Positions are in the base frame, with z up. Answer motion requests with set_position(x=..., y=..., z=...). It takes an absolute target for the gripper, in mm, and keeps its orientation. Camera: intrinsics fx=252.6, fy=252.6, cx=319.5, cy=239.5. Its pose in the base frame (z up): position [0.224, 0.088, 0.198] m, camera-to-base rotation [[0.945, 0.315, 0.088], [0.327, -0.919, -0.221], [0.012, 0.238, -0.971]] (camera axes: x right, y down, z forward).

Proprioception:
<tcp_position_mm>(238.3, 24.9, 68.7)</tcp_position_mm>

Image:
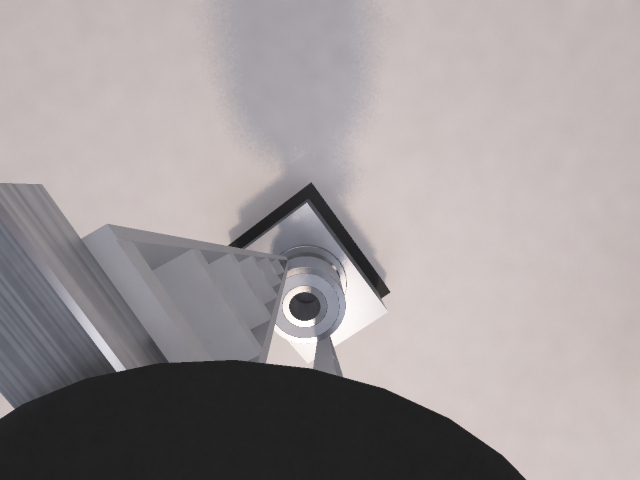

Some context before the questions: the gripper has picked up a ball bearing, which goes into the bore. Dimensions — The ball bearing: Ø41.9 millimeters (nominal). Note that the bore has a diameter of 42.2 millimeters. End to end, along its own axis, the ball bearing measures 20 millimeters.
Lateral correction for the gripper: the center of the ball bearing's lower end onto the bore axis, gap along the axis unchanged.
set_position(x=238.2, y=24.8, z=68.7)
